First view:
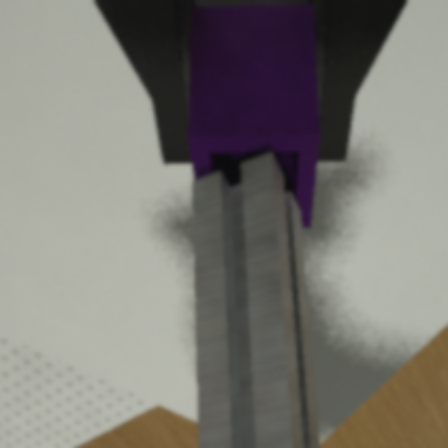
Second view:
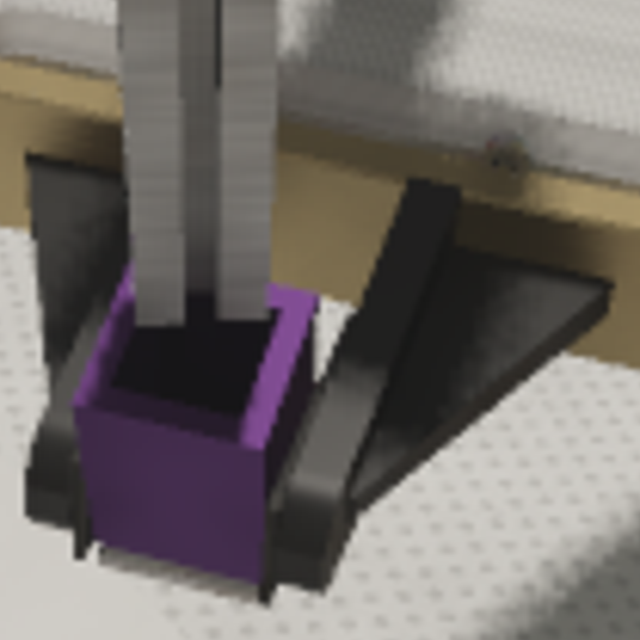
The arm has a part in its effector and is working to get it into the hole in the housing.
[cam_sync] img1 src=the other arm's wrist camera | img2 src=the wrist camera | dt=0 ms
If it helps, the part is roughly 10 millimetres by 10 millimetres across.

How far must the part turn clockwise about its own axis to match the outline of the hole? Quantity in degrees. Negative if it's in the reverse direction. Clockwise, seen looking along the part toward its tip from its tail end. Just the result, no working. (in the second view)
21.8

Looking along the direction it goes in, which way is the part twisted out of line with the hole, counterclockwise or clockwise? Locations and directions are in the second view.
It's twisted 21.8° counterclockwise out of line.

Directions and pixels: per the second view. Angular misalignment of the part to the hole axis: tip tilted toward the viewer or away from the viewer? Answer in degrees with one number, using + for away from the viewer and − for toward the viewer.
0.7

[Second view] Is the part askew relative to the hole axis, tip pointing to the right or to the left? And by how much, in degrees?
2.0 degrees left

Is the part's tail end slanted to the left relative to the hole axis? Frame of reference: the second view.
No

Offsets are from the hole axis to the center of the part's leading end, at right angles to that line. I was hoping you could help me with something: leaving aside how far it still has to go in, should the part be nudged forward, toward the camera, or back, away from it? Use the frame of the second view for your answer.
forward

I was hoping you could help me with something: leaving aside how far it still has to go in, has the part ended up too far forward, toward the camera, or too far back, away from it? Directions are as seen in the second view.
back
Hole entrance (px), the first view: [254, 186]
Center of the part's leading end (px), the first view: [247, 197]
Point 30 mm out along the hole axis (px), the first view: [257, 397]
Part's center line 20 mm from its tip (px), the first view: [255, 342]
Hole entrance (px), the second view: [196, 347]
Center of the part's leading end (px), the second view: [197, 270]
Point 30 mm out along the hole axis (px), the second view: [176, 65]
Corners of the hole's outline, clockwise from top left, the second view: [152, 280], [282, 309], [242, 418], [109, 386]
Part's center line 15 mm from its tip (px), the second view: [195, 133]
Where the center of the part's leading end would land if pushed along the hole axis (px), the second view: [200, 310]
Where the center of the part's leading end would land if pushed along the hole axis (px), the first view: [247, 164]

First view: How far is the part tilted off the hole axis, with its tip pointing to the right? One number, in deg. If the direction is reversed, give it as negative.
-2.1

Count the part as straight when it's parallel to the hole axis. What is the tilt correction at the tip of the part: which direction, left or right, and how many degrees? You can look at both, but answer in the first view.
Right, 2.1°
